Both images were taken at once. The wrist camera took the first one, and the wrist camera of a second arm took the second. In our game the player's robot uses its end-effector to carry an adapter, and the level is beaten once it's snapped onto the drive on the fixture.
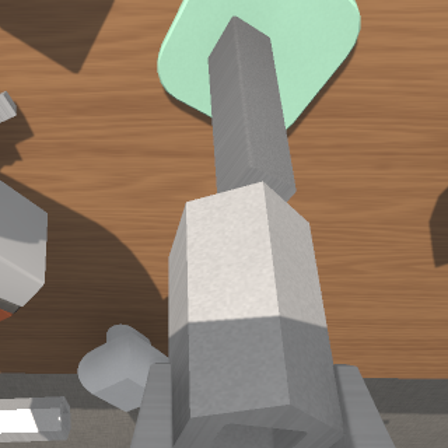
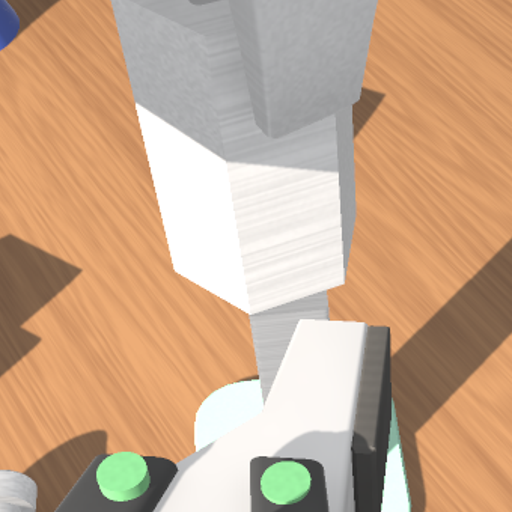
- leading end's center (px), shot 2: (267, 243)
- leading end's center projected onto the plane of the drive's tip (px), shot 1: (230, 178)
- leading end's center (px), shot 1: (235, 239)
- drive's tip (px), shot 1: (256, 199)
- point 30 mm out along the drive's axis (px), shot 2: (268, 138)
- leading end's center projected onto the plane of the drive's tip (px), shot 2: (278, 323)
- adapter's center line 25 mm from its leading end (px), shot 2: (249, 104)
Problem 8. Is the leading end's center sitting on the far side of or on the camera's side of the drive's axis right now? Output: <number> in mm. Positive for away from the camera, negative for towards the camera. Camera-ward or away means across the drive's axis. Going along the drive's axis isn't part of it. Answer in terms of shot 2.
-8.3
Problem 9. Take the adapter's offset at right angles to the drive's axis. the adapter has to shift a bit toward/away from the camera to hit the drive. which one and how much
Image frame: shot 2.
away, 8.3 mm
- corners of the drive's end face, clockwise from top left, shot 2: (244, 259), (321, 251), (329, 308), (248, 317)
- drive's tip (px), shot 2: (286, 283)
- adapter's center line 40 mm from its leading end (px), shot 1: (250, 418)
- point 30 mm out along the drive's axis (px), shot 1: (268, 306)
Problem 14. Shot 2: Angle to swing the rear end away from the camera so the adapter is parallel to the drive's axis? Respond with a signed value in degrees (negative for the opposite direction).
0
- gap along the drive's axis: 17.7 mm
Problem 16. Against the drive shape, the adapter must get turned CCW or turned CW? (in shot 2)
CW
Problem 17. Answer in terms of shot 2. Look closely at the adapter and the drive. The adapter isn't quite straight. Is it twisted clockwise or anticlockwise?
anticlockwise
